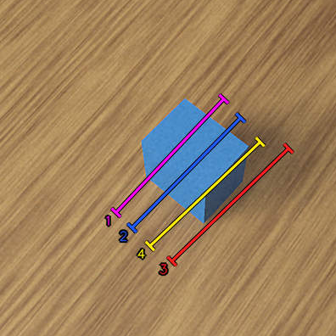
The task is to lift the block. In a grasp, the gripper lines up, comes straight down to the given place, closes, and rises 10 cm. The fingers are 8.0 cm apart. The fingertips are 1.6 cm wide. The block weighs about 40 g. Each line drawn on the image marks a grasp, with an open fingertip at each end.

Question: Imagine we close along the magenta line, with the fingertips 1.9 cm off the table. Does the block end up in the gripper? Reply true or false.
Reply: true
